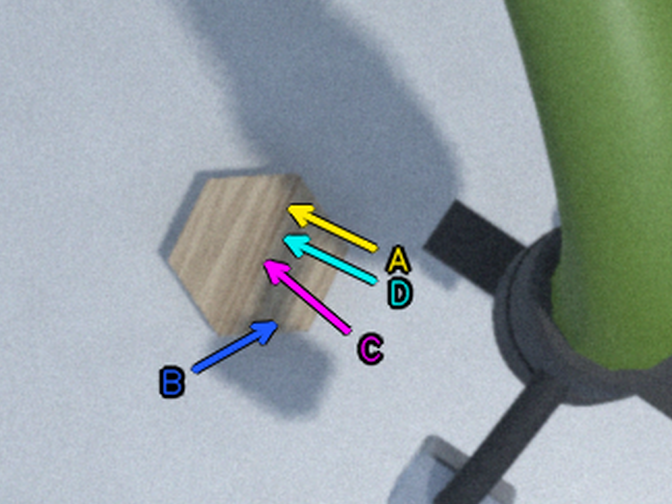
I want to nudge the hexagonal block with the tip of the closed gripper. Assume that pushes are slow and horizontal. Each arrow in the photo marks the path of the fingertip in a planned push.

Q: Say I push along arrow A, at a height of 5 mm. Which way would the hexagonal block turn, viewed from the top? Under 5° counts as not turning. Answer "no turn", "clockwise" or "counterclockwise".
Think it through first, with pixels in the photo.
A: The push goes from (373, 248) to (292, 209).
In the photo, it goes mostly left.
The center of mass is at (258, 255).
The push's line passes above the center of mass.
Pushing left, above the center of mass, turns it counterclockwise.
Answer: counterclockwise
